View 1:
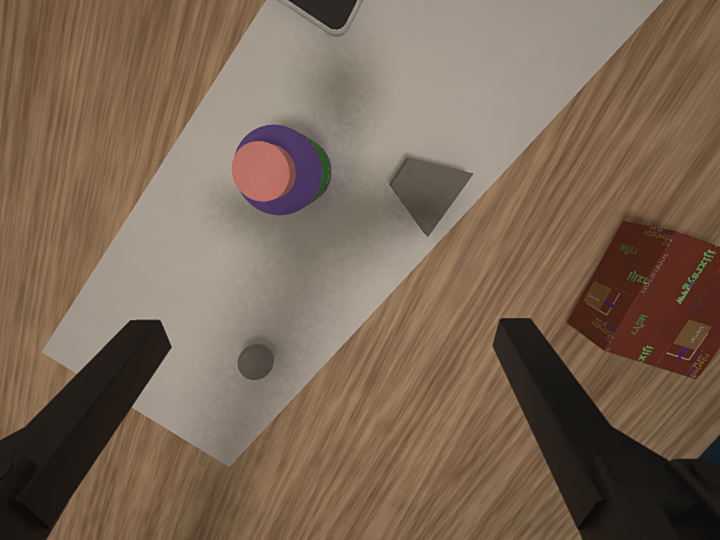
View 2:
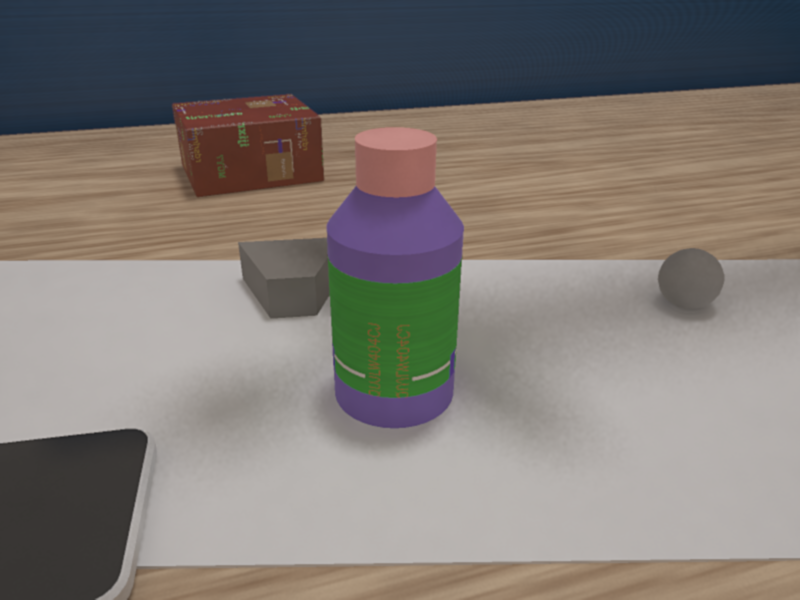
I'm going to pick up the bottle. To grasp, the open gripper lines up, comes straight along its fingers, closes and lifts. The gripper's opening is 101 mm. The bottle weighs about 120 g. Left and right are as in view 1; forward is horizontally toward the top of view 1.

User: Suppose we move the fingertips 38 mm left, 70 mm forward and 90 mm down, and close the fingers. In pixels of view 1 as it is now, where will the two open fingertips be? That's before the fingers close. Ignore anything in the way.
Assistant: (168, 125) and (367, 124)

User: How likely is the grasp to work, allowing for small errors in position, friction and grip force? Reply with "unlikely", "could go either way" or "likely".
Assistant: unlikely

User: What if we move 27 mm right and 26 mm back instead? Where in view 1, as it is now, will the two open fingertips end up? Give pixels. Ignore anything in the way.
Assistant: (261, 406) and (568, 406)

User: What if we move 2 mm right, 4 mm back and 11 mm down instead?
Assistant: (190, 330) and (486, 328)

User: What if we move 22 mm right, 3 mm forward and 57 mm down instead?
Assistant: (281, 270) and (497, 269)

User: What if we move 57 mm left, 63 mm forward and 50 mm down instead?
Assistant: (68, 132) and (321, 130)
